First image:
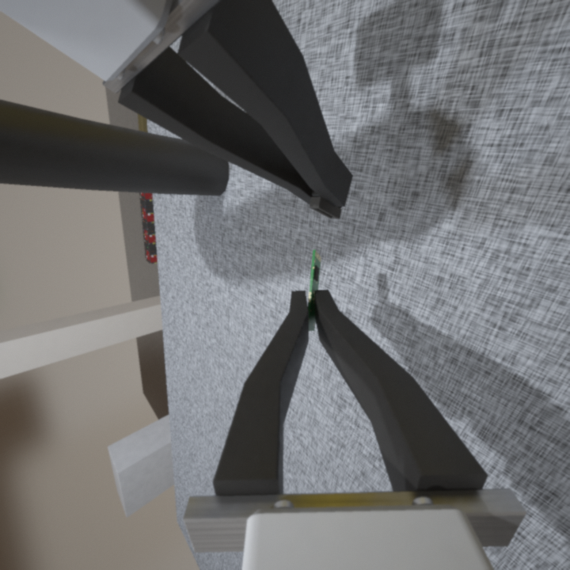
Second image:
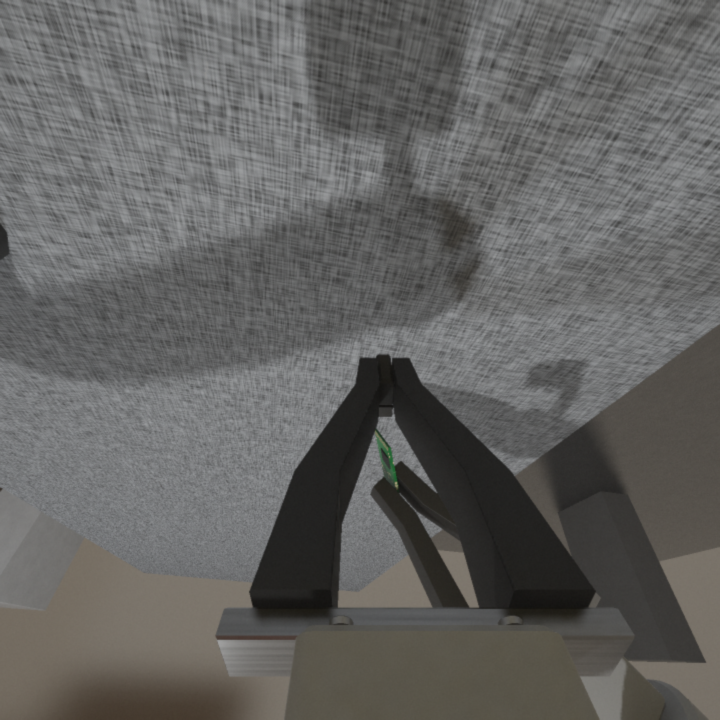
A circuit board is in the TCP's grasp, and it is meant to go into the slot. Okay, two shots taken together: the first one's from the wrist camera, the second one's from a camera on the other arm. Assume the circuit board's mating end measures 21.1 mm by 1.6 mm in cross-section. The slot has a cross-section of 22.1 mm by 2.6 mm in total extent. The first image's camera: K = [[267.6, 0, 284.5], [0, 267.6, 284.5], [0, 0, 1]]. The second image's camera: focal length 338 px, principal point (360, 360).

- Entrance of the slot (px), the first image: (325, 213)
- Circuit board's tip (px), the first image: (317, 253)
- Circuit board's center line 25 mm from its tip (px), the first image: (314, 289)
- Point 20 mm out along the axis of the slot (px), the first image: (319, 242)
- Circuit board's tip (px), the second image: (382, 437)
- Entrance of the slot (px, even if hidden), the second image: (383, 401)
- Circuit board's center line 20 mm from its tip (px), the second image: (386, 461)
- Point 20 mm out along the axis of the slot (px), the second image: (382, 427)
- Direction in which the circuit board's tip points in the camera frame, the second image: [-0.18, -0.88, -0.45]
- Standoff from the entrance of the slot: 28 mm
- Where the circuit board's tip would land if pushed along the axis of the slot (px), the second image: (383, 401)
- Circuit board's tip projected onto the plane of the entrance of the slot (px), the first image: (325, 213)
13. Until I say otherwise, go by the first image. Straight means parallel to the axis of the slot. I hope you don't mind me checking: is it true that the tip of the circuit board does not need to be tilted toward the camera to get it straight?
No
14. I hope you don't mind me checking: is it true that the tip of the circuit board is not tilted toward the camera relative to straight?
Yes
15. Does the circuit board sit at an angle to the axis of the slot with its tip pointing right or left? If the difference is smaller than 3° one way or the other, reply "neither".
Left
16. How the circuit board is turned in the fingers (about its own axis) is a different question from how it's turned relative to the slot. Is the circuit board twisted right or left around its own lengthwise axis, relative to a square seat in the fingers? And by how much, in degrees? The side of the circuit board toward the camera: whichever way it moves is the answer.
Left, 17°
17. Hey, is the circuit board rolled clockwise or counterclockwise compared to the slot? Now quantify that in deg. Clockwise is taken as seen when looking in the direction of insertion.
Clockwise, 22°
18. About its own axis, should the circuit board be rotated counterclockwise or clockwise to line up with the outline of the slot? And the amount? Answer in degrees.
Counterclockwise, 22°
